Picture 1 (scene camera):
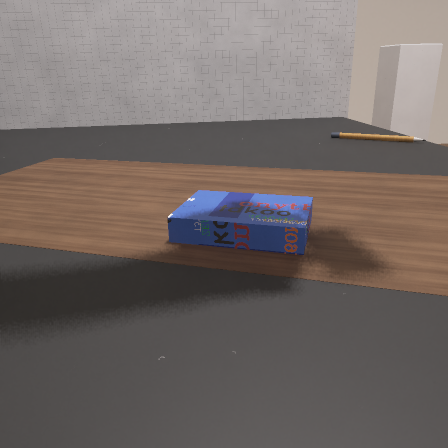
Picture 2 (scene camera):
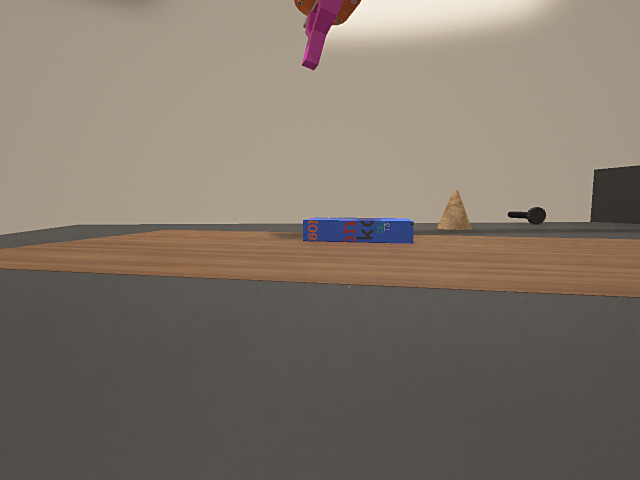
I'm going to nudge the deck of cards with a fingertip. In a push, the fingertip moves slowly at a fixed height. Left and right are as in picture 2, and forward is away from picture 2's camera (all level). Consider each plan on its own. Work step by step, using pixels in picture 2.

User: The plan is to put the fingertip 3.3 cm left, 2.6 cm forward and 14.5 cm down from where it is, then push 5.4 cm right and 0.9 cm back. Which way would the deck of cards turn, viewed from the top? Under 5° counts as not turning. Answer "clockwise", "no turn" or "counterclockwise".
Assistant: Center of mass: [359, 228]
Path: [276, 231] to [332, 232]
Looking along the push, its line passes 1.3 cm left of the center of mass.
Pushing on the left turns it clockwise.
Answer: clockwise

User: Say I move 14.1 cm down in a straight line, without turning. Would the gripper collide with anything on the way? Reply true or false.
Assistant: Path of the gripper's tip: [309, 65] to [309, 229]
Height above the table: 14.9 cm to 0.8 cm
After 13.0 cm, a finger hits the deck of cards at [315, 218].
Answer: true
